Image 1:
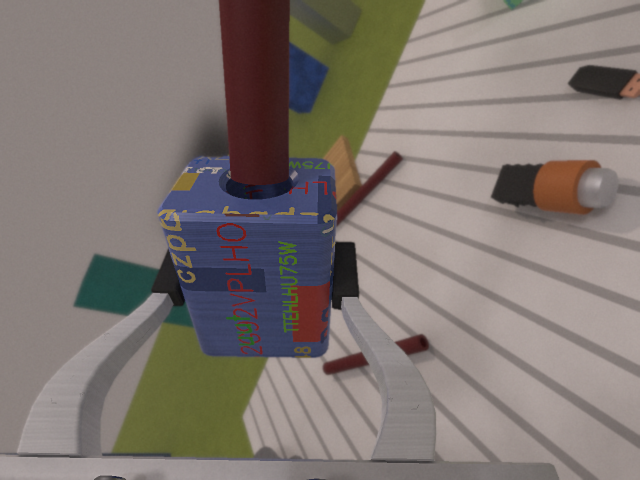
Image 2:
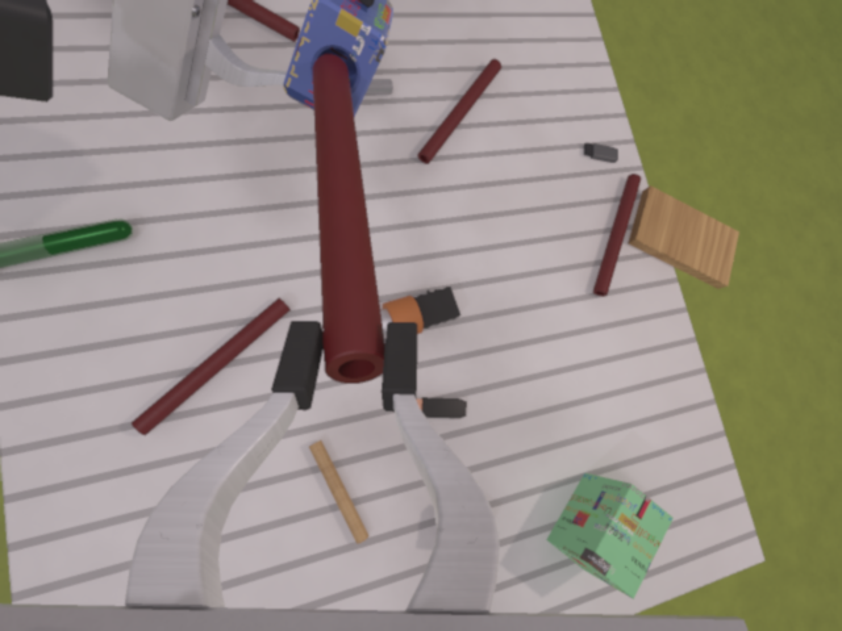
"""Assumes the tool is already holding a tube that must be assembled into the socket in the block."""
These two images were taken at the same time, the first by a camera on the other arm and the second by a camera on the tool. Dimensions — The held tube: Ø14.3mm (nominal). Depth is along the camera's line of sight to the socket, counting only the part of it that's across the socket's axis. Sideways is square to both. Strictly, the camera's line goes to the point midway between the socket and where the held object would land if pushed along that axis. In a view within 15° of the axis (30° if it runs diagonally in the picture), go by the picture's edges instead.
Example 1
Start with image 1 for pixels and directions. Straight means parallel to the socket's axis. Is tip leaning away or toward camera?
toward
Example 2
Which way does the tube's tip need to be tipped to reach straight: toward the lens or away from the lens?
Away from the lens, by 11.8°.
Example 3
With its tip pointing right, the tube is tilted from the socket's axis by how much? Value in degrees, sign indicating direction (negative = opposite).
-3.5
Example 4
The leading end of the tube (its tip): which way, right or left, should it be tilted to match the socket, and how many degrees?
Right, 3.5°
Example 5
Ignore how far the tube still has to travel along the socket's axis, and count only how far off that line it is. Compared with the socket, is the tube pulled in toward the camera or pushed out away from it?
Pulled in
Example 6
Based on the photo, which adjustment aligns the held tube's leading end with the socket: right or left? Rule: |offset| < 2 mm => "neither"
neither
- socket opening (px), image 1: (259, 178)
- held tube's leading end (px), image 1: (260, 176)
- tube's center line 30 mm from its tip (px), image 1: (255, 37)
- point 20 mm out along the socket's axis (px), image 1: (251, 97)
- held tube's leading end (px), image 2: (330, 72)
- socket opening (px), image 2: (335, 72)
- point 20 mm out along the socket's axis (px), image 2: (328, 91)
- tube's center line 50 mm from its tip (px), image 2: (336, 143)
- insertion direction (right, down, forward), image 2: [0.01, -0.72, 0.70]
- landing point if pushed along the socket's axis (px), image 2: (331, 71)
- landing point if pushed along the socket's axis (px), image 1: (260, 182)
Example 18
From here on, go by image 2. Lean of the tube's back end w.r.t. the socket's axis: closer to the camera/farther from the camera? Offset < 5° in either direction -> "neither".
neither
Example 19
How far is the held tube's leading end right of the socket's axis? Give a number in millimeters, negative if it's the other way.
-2
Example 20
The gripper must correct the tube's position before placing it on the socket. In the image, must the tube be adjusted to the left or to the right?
To the right
